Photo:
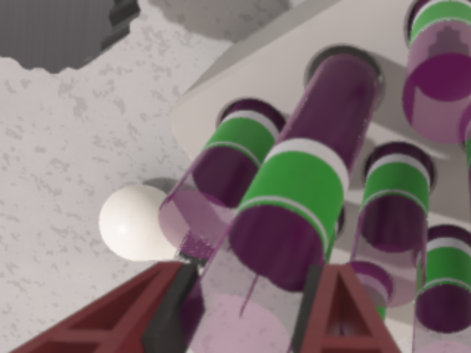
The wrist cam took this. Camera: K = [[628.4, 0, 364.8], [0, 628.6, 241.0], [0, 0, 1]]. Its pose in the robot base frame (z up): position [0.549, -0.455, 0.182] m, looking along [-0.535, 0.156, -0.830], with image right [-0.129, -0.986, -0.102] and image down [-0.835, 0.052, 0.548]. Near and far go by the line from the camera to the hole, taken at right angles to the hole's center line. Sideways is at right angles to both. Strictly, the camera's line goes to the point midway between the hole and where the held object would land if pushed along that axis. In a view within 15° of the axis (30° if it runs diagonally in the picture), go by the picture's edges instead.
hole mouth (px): (344, 84)
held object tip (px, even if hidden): (347, 84)
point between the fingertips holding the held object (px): (256, 287)
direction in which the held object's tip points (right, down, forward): [0.17, -0.61, 0.77]
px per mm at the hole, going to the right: 4.2
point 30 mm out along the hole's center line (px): (324, 136)
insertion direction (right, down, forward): [0.10, -0.55, 0.83]
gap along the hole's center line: 4 mm
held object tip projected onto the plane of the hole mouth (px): (349, 79)

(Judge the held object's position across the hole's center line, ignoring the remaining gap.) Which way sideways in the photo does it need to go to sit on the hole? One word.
left

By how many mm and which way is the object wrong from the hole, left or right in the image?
1 mm right

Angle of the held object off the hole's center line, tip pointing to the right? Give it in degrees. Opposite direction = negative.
1.8

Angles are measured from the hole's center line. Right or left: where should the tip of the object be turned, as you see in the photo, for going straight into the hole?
left

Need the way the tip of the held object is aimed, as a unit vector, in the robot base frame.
[0.08, -0.08, -0.99]

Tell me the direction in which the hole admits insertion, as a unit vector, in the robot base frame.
[0.00, 0.00, -1.00]

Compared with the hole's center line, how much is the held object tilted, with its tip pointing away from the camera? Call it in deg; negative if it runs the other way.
-6.1

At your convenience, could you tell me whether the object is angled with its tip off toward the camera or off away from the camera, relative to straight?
Toward

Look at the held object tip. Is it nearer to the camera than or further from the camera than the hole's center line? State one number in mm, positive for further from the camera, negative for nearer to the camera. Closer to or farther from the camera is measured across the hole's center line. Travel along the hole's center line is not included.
-2

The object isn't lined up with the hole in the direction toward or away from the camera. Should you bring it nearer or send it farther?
Farther
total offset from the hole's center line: 2 mm
